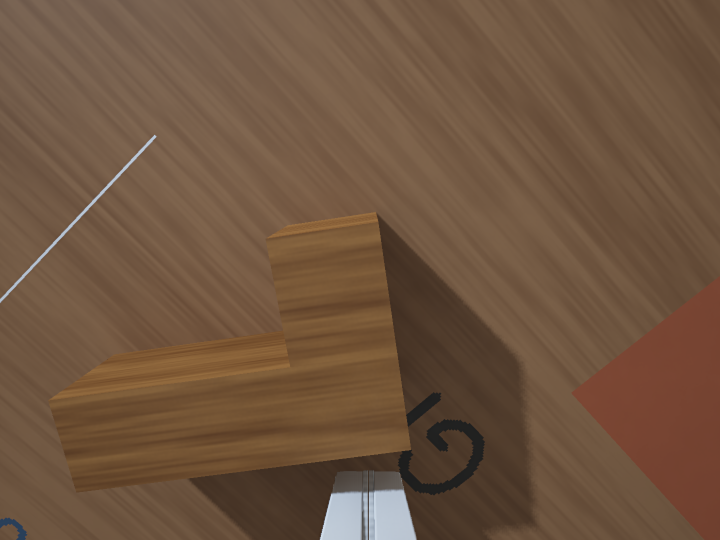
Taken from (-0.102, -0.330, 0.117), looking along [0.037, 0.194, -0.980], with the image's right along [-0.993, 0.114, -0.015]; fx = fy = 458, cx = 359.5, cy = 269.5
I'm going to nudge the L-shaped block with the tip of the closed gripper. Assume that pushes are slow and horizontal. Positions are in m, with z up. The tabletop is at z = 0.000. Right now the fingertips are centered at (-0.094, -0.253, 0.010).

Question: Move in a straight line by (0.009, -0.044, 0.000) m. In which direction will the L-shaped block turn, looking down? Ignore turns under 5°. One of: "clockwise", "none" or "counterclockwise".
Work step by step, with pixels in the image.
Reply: The push goes from (368, 477) to (310, 319).
In the image, it goes mostly up.
The center of mass is at (269, 367). Projected to the push's height, it's at (272, 362).
The push's line passes right of the center of mass.
Pushing up, right of the center of mass, turns it counterclockwise.
Answer: counterclockwise
